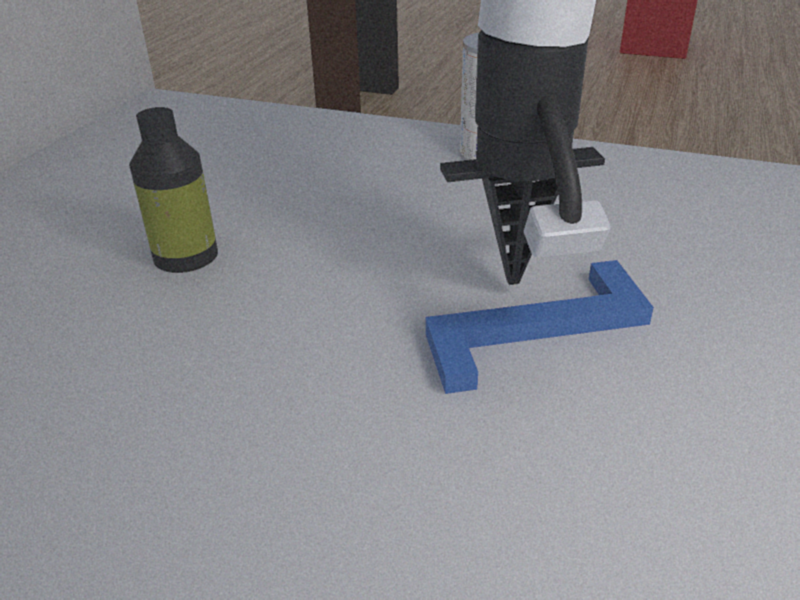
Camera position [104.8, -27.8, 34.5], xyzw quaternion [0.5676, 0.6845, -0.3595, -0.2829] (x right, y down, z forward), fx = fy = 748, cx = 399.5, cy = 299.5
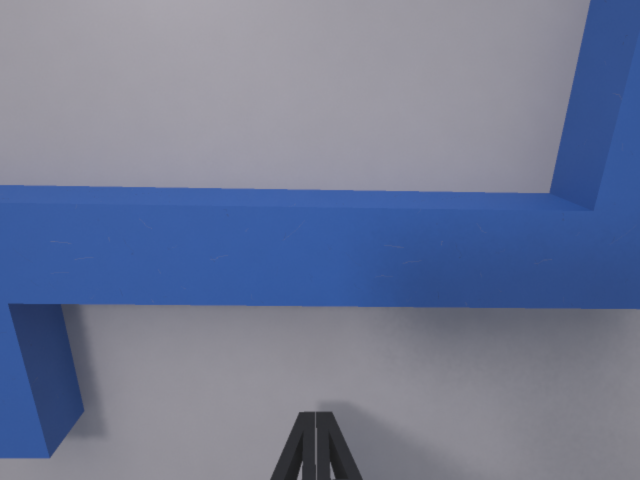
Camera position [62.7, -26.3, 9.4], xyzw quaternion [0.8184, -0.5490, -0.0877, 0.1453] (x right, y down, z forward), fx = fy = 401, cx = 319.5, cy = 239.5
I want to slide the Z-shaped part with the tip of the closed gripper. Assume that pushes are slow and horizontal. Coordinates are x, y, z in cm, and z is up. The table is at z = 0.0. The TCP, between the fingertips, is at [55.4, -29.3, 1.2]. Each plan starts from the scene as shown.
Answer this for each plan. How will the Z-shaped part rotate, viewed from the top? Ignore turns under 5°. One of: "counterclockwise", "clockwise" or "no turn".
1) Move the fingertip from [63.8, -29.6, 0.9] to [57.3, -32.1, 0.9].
clockwise
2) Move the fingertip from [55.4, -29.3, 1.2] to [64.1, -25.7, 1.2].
counterclockwise
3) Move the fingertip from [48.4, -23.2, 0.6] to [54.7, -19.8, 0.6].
clockwise
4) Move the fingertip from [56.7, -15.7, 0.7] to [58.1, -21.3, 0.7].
no turn
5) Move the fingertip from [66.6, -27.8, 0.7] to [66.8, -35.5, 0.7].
clockwise
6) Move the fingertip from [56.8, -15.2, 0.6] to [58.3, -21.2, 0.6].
no turn
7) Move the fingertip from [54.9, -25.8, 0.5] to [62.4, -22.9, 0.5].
clockwise
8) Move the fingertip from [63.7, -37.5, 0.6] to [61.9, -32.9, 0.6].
no turn
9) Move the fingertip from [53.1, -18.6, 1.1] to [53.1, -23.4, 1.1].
counterclockwise
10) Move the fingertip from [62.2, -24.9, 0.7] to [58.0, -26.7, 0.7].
counterclockwise
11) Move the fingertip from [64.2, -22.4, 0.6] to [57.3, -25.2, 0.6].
counterclockwise
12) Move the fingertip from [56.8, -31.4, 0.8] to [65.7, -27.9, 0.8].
counterclockwise
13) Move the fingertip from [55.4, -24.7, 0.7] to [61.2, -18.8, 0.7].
clockwise
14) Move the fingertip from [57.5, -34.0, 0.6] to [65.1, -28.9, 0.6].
counterclockwise
